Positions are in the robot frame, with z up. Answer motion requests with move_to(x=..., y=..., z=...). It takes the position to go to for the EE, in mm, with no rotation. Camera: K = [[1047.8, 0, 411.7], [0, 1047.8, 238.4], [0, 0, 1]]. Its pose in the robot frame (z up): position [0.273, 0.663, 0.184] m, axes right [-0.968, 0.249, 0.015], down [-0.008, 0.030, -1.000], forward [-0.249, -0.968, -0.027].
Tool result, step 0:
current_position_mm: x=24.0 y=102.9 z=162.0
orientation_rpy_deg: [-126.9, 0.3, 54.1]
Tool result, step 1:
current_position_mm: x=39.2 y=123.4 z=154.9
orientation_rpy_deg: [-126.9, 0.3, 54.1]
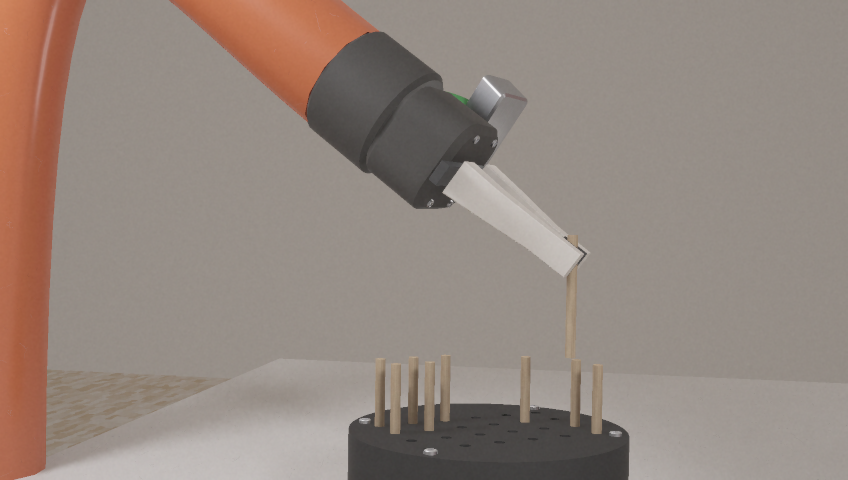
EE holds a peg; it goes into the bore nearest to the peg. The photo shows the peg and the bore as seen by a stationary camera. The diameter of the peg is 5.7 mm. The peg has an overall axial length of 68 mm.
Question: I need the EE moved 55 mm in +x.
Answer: move_to(x=94.2, y=123.4, z=154.9)
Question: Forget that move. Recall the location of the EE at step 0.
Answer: x=24.0 y=102.9 z=162.0
